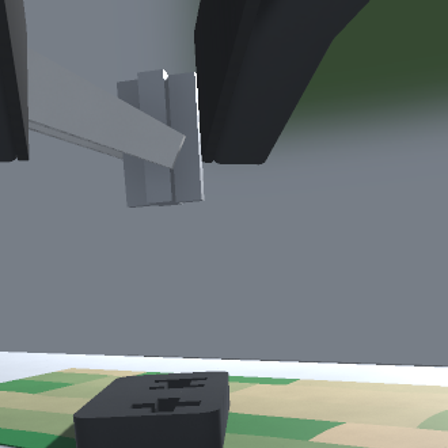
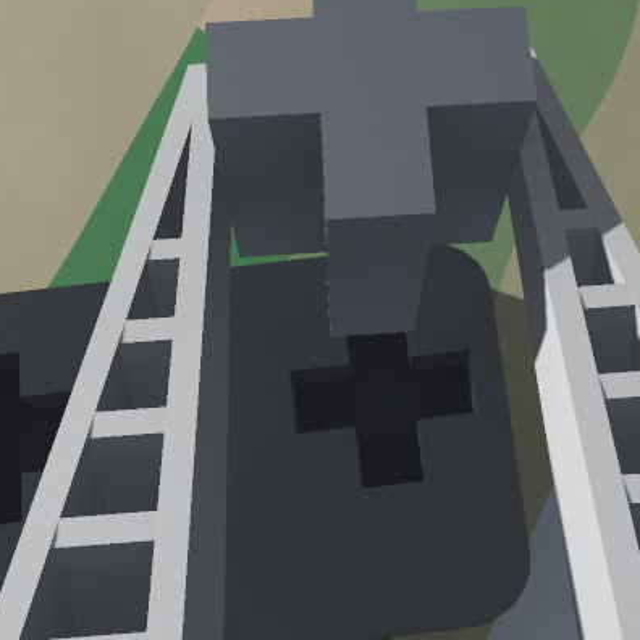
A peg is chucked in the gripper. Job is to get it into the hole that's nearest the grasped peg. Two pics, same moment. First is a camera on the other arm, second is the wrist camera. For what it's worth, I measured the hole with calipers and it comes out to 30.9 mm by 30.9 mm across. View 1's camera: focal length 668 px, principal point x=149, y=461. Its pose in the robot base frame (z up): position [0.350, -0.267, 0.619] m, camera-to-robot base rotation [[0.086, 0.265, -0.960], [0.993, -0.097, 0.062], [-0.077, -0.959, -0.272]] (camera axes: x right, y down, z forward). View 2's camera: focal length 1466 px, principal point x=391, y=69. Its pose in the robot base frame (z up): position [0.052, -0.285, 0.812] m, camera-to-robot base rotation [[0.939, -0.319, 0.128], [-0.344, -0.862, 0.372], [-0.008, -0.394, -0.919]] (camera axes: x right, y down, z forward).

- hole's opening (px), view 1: x=165, y=404
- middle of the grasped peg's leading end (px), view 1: x=165, y=203
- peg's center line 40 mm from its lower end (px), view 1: x=158, y=92
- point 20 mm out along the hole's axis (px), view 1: x=161, y=358
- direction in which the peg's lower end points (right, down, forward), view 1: [0.08, 0.95, 0.31]
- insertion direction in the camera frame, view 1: [0.08, 0.96, 0.27]
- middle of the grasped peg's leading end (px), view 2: x=363, y=211
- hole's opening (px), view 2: x=383, y=391
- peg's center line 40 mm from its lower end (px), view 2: x=369, y=79
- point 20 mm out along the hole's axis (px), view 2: x=381, y=367
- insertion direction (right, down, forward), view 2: [0.01, 0.39, 0.92]
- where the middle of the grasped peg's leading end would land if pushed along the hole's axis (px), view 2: x=375, y=356
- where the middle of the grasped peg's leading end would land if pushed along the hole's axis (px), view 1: x=179, y=403
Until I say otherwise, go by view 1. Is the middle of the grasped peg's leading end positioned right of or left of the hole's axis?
right
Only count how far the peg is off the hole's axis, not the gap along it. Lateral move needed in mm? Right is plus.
-6.1 mm
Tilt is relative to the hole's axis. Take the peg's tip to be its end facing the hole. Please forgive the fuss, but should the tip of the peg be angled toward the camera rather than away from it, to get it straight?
Yes
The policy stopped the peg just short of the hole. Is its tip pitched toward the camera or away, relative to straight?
Its tip is pitched away from the camera.
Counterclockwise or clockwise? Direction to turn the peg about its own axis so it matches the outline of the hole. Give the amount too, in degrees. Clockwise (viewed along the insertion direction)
counterclockwise, 2°
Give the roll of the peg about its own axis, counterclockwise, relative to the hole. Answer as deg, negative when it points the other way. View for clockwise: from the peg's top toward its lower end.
-2
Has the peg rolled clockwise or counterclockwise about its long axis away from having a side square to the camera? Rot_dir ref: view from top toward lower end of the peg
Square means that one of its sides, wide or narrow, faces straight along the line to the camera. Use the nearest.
clockwise
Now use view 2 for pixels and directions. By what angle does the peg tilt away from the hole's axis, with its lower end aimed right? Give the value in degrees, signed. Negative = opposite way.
-2
